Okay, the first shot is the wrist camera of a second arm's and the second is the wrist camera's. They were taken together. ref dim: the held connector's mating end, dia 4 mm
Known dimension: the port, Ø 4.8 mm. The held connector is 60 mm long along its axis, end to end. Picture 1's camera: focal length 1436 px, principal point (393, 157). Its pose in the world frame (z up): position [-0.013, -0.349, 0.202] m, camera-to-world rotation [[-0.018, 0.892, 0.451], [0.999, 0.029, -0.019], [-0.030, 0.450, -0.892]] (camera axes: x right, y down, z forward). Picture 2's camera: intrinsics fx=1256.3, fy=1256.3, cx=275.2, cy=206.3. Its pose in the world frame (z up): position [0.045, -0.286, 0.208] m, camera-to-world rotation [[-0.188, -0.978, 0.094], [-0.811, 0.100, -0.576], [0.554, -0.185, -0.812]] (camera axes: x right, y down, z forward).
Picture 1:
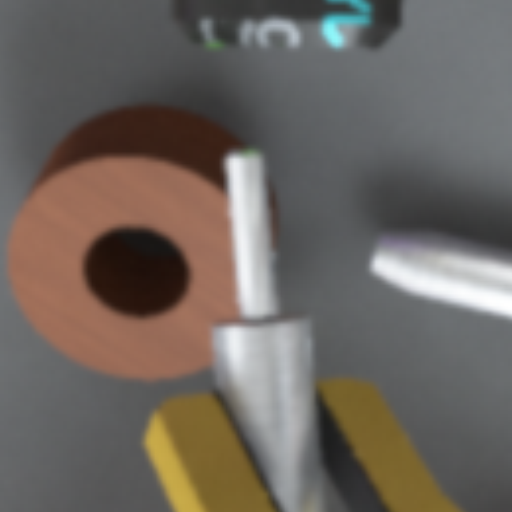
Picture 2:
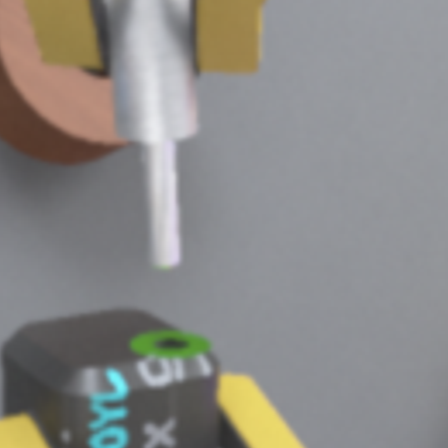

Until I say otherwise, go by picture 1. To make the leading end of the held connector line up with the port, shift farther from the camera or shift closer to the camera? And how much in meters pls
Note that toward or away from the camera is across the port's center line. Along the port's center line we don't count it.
0.0005 m farther
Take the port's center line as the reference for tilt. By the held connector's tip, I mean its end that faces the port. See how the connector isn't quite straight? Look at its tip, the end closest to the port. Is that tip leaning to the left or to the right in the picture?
Left
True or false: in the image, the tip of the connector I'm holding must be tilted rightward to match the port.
True
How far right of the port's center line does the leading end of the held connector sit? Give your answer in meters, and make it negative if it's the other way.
0.0014
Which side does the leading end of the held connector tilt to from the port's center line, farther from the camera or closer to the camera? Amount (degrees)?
4 degrees farther
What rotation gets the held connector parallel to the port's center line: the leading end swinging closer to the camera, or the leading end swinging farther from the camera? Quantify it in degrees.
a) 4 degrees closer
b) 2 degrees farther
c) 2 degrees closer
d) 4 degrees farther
a
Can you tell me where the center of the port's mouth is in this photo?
(233, 44)
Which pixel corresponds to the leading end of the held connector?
(244, 151)
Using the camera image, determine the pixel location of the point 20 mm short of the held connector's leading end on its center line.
(261, 338)
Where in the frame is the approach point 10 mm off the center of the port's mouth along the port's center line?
(231, 139)
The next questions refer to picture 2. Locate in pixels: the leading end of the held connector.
(164, 264)
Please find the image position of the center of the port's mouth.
(171, 344)
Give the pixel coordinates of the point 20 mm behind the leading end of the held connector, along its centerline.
(155, 115)
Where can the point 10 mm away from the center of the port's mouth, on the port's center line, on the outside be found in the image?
(172, 271)
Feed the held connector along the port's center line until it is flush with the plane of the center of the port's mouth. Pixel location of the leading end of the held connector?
(162, 347)
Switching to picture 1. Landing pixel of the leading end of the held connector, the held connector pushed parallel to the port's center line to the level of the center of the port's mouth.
(246, 44)
